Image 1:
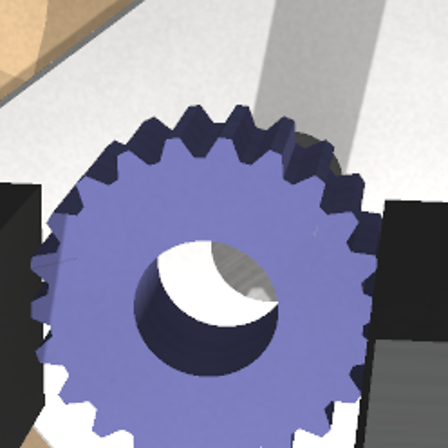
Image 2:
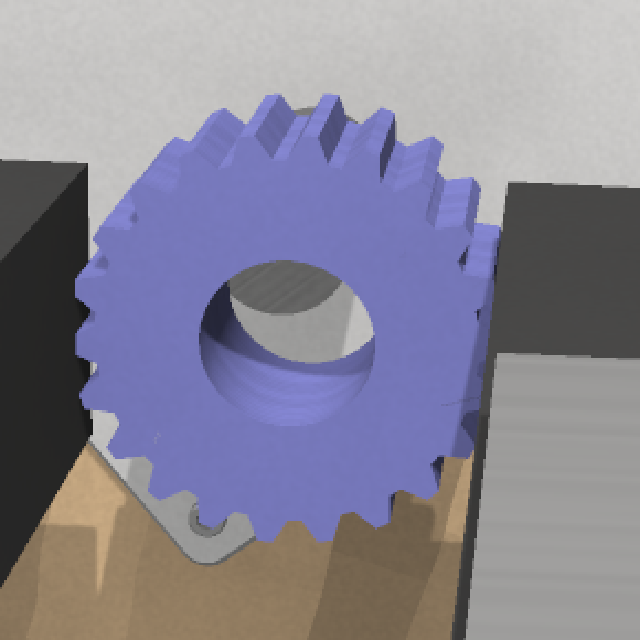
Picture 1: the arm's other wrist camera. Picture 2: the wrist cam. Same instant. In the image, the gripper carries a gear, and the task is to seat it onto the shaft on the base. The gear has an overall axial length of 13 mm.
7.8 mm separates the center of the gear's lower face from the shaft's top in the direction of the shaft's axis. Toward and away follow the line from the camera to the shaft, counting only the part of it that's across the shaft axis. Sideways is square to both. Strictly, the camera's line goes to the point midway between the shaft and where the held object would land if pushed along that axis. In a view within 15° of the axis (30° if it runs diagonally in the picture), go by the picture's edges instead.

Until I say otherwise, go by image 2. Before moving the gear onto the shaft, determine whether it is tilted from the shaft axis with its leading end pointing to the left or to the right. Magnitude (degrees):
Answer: 0°
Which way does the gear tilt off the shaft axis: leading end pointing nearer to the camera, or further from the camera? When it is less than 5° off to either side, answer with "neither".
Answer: neither
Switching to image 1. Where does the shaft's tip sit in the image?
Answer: (269, 247)
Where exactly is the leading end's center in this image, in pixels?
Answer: (224, 263)
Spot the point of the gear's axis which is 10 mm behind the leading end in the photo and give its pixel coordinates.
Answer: (210, 298)
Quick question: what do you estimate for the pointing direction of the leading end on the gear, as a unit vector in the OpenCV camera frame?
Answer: [0.00, -0.24, 0.97]
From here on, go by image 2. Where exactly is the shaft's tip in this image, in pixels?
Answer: (279, 247)
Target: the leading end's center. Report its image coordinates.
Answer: (309, 286)
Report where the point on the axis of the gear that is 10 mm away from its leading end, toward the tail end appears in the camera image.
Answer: (292, 330)
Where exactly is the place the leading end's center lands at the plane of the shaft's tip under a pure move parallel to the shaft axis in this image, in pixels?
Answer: (322, 256)
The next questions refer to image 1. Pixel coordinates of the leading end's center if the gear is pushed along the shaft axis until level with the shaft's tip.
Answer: (234, 239)
